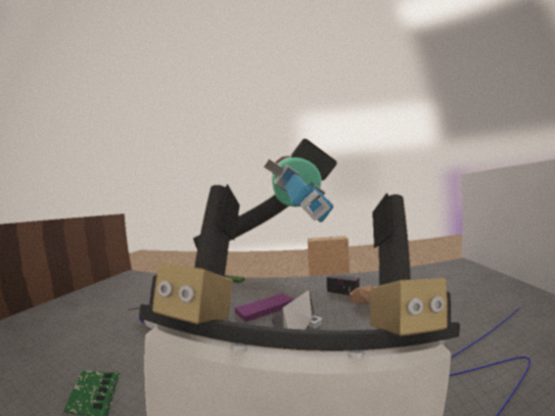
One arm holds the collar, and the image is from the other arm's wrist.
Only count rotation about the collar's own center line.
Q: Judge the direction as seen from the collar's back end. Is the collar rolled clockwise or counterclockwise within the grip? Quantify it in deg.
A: 13 degrees counterclockwise
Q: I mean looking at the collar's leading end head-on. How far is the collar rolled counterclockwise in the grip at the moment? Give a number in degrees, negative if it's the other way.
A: -13
